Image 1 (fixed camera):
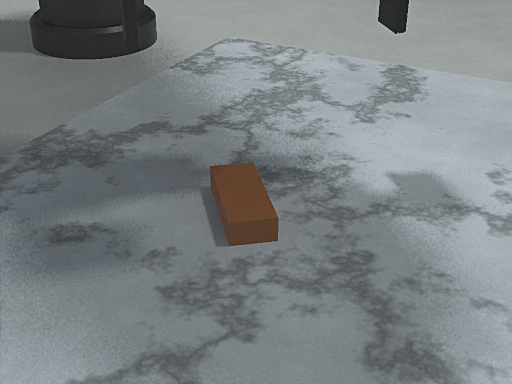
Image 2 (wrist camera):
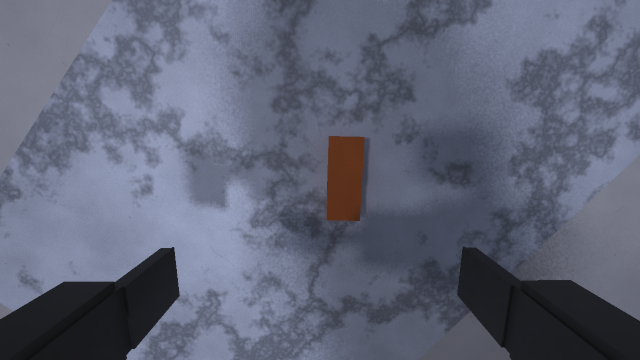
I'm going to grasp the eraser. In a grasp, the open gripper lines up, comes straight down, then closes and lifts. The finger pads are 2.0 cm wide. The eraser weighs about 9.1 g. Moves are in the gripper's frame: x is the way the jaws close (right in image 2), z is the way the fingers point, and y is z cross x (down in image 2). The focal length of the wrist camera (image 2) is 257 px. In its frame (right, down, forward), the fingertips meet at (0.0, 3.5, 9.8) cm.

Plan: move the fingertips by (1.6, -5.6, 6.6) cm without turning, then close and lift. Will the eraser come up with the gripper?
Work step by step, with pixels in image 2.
Open fingertips: (254, 125) and (435, 125)
Their height above the table: 0.5 cm
Way in: clear.
The fingers overlap it by 0.6 cm from their tips.
Width at the pads: 2.0 cm
Once gripped, the pads press on it head-on.
Weight: about 9.1 g
Center of mass: (344, 178), 2.4 cm horizontally from the middle of where it's gripped
The pads can hold that.
Answer: Yes

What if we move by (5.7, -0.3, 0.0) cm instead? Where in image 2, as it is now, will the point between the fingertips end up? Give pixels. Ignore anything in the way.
(469, 263)

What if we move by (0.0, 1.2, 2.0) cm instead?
(318, 271)
